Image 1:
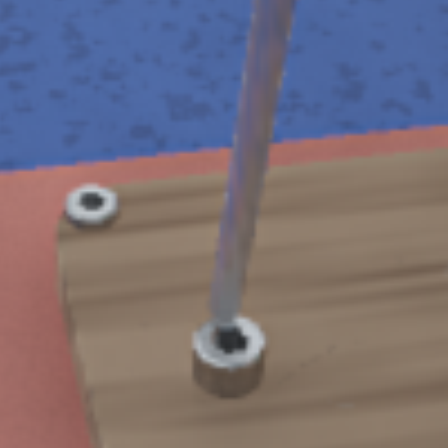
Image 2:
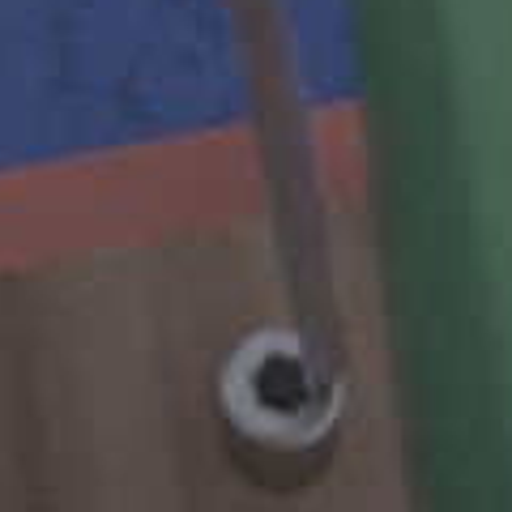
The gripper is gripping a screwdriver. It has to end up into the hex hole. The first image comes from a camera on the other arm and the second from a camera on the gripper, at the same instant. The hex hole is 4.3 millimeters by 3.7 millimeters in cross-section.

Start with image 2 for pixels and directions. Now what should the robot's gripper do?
Swing the screwdriver's upper end 8° right and 3° away from the camera, pivoting on its tip. Turn it 11° counterclockwise, as seen from its upper end. Move the screwdriver 3.0 mm left and 1.1 mm toward the camera. Then guide it straight in.
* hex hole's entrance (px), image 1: [230, 339]
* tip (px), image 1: [223, 310]
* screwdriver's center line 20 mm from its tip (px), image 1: [242, 198]
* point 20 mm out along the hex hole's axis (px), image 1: [243, 206]
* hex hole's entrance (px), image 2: [281, 382]
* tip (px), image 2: [326, 358]
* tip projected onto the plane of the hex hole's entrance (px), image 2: [325, 370]
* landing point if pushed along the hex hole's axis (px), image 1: [223, 319]

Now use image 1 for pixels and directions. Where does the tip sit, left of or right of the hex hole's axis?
left

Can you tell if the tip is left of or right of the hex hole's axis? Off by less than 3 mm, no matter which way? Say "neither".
neither
